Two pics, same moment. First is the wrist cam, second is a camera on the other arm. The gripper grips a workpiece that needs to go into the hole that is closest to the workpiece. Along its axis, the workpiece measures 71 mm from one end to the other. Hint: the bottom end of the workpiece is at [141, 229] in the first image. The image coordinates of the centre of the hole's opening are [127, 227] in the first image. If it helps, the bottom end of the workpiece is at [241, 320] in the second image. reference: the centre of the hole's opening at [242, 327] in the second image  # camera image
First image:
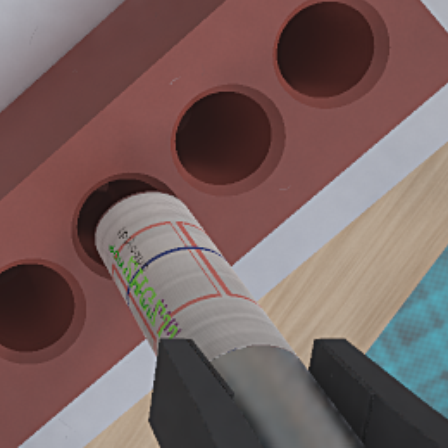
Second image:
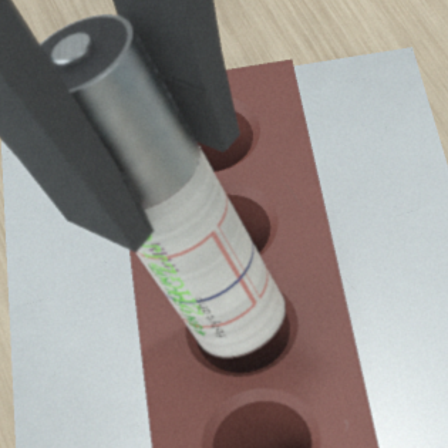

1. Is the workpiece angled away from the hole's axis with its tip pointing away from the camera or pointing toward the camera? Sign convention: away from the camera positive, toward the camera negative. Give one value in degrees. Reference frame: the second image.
-13

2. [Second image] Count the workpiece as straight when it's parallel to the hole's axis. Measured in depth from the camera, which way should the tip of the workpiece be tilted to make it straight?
Away from the camera

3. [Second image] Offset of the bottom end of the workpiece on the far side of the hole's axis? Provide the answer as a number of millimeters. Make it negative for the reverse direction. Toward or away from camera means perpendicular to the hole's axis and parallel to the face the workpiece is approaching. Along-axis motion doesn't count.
-1.6

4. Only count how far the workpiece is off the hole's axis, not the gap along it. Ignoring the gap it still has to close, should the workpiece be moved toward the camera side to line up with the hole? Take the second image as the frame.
No

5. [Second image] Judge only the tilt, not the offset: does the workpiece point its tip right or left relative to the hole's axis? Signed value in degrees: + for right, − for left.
13

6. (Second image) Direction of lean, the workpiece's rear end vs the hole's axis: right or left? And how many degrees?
13° left
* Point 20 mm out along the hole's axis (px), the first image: [168, 262]
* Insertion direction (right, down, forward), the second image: [0.02, 0.42, 0.91]
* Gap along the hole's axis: 5.1 mm
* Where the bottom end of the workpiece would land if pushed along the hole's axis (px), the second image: [245, 332]
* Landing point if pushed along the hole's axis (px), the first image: [131, 221]

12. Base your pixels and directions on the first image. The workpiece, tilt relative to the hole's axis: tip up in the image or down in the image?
Up

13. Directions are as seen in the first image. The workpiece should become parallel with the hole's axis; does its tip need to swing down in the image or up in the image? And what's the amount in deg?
18° down
